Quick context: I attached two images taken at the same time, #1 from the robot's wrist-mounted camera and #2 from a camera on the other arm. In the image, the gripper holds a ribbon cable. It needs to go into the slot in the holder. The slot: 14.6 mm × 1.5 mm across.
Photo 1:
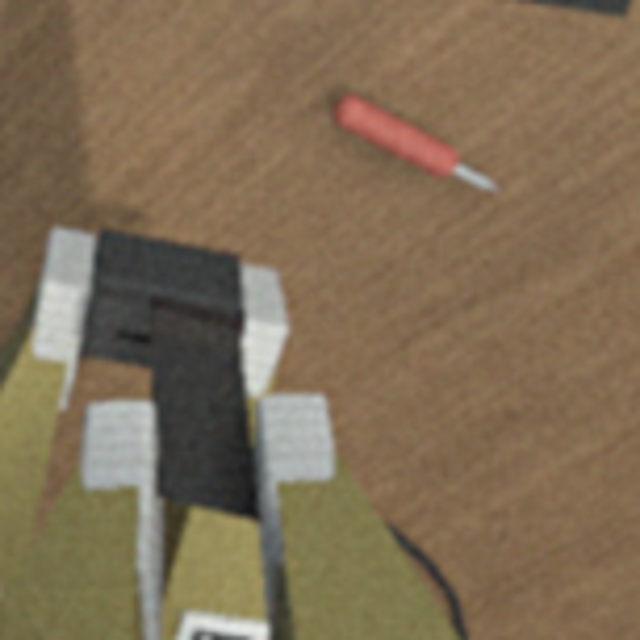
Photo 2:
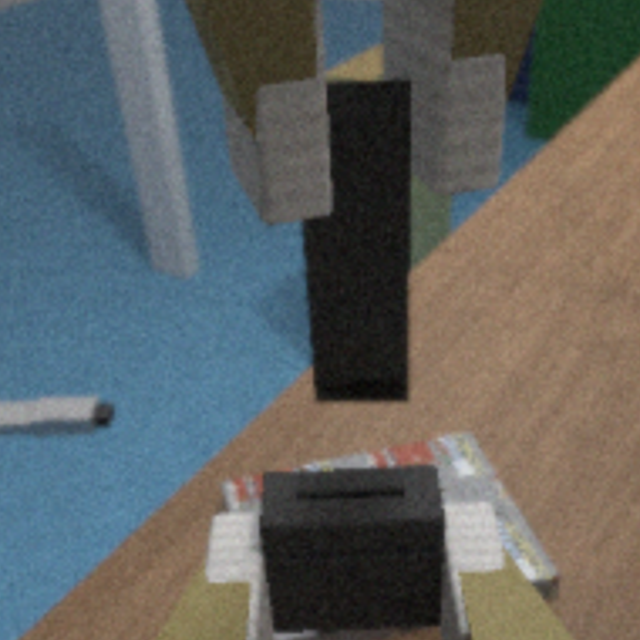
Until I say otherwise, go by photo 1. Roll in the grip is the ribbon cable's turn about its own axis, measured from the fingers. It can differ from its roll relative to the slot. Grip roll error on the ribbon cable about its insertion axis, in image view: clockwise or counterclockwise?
clockwise
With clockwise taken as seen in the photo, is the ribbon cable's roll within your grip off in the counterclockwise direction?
No
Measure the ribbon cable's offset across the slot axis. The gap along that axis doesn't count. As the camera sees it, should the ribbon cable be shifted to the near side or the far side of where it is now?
the far side
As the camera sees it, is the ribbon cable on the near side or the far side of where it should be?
the near side
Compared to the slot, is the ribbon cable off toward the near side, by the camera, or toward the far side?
Toward the near side, 12 mm.
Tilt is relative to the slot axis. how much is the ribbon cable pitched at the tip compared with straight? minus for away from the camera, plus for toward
-2°
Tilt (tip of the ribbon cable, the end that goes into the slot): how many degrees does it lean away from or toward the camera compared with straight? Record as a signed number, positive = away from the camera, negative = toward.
2°
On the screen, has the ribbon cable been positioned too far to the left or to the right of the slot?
It has been positioned too far to the right.
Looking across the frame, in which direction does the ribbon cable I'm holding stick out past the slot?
To the right.
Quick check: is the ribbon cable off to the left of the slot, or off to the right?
It's off to the right.
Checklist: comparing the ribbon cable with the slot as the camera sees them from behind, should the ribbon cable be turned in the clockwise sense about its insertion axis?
No
